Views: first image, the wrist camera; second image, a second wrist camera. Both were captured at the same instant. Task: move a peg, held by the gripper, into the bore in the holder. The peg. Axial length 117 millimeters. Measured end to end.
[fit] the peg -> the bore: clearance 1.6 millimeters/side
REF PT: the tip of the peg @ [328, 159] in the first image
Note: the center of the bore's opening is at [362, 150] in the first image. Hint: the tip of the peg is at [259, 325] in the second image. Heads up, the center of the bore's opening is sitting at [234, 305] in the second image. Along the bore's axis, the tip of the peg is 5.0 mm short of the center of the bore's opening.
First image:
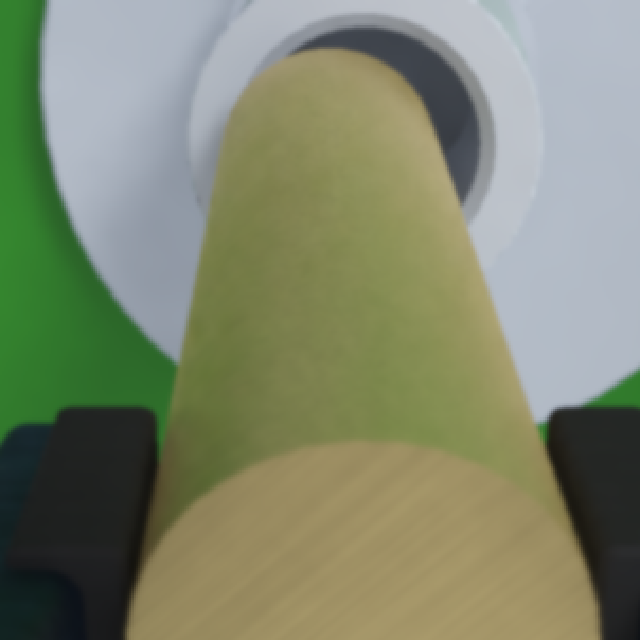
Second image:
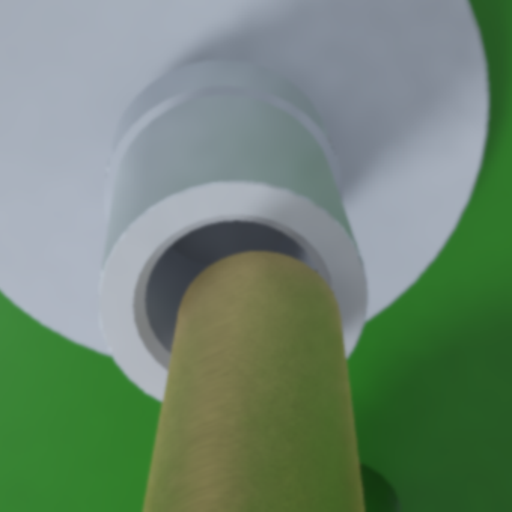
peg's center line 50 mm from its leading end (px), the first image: [337, 285]
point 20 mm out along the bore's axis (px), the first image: [354, 190]
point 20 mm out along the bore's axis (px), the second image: [240, 370]
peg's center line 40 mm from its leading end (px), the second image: [255, 473]
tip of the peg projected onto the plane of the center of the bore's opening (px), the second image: [257, 310]
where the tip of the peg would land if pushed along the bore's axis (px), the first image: [330, 150]
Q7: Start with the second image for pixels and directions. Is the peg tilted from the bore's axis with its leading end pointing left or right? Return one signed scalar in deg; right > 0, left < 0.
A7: 4.6
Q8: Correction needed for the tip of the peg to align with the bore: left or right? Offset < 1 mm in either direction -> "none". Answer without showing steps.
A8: left
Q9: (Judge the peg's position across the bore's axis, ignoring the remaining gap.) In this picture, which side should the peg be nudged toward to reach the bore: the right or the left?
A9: It should be nudged toward the left.
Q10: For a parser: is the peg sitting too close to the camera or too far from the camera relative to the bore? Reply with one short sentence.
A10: It is too far from the camera.
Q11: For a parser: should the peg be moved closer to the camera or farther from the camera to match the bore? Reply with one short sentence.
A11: It should be moved closer to the camera.
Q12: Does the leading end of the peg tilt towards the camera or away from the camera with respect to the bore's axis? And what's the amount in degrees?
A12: away, 2.3°
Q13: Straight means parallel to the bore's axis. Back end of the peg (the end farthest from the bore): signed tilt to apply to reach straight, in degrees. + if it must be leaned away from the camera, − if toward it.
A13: 2.3°
